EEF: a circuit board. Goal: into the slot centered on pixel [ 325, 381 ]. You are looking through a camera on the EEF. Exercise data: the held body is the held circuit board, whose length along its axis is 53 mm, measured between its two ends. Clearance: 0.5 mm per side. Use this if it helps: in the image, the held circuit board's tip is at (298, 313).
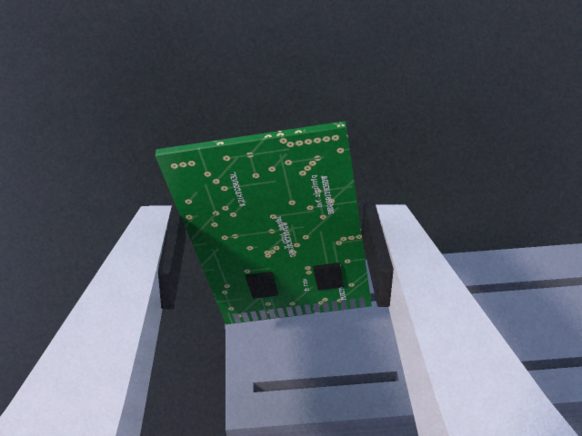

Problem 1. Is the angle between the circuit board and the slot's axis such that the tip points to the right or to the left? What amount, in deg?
7° right
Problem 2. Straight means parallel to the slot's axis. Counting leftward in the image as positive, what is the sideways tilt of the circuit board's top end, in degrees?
7°
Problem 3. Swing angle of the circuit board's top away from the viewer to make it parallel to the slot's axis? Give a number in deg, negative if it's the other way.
4
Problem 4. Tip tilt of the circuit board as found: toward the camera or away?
As found, the tip is tilted 4° away from the camera.
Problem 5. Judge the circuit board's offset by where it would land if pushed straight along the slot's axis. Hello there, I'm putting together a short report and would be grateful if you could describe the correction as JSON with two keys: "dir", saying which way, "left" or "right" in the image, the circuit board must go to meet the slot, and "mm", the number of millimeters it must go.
{"dir": "right", "mm": 5.7}
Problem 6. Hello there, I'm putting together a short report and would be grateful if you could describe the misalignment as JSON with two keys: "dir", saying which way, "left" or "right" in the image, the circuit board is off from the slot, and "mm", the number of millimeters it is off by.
{"dir": "left", "mm": 5.7}
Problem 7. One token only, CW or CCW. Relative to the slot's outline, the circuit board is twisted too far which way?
CW
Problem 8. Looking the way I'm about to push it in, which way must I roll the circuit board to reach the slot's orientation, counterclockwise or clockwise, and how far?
Counterclockwise, 2°.
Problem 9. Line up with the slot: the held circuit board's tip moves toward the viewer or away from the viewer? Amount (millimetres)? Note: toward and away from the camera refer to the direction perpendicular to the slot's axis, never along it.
6.7 mm toward
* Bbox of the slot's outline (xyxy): [253, 371, 398, 392]
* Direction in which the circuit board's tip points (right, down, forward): [0.16, 0.65, 0.74]
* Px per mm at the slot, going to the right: 4.3
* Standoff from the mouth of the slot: 17.7 mm
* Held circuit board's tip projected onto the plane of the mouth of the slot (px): (300, 358)
